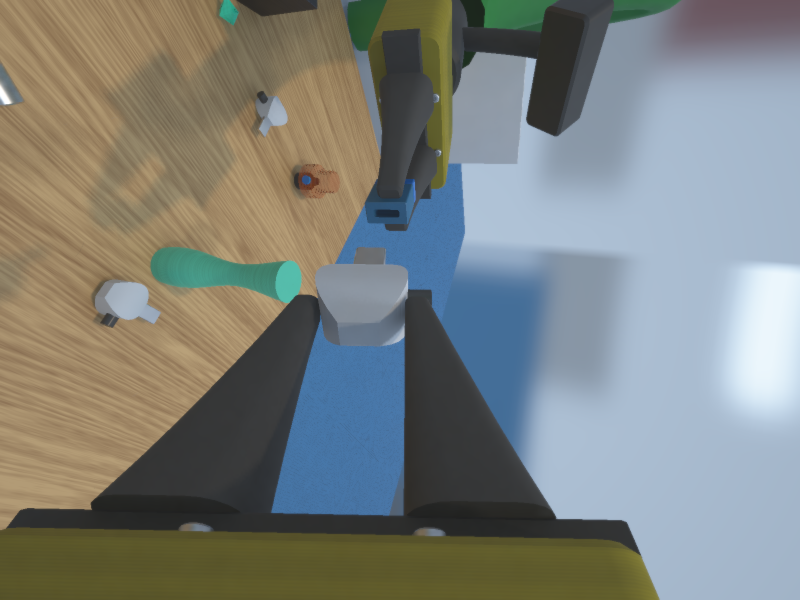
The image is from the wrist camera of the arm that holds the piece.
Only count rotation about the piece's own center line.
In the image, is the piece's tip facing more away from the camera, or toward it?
away
